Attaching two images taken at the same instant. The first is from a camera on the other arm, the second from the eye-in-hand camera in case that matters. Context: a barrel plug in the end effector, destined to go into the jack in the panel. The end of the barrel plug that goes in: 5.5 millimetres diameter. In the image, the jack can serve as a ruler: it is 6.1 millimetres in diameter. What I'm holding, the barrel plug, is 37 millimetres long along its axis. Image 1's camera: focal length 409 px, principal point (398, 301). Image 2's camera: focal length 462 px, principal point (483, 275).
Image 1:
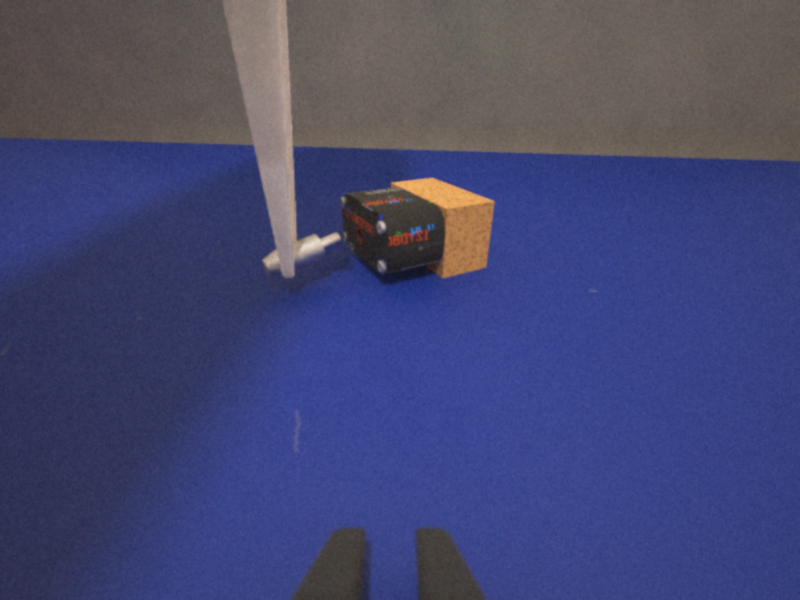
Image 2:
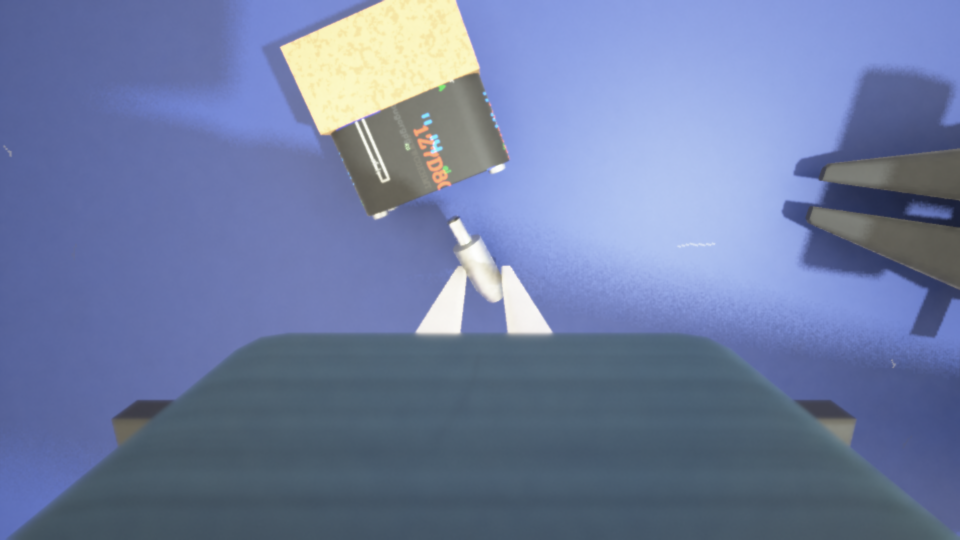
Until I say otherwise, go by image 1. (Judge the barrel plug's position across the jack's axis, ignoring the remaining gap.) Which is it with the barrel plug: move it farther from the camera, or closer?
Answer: Move it farther from the camera, 5 mm.
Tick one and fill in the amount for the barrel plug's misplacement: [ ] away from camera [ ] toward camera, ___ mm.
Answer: Toward camera, 5 mm
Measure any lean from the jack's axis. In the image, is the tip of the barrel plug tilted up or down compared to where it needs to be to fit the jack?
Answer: up
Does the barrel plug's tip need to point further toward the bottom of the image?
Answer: Yes
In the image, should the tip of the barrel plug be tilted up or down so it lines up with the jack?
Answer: down
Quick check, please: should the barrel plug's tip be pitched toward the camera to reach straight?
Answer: Yes
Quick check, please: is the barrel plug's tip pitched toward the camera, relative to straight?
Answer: No
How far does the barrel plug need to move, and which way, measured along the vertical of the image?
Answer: 1 mm toward the bottom
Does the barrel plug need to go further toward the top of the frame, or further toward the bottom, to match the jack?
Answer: Further toward the bottom
